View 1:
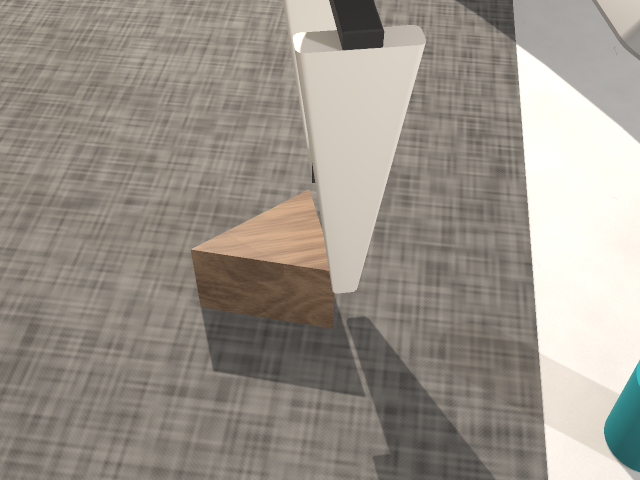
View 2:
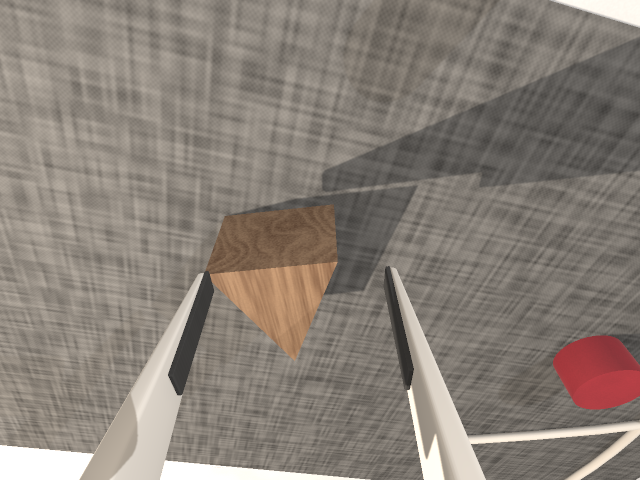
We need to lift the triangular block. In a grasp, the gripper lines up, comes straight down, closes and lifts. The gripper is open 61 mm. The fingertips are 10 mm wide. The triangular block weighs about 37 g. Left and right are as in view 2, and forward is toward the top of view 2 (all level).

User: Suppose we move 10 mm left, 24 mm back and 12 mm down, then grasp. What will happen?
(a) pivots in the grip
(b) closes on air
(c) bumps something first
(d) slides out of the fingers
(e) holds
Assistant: e

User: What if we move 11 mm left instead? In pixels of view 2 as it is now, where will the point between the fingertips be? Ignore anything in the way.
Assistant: [267, 278]

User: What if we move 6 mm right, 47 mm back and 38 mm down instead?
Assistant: [315, 295]

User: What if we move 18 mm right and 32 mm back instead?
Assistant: [345, 337]

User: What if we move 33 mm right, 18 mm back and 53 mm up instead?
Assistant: [412, 459]

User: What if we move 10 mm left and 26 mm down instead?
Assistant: [274, 234]

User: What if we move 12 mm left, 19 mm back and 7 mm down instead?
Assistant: [269, 300]

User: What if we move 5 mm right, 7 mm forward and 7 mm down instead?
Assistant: [310, 250]
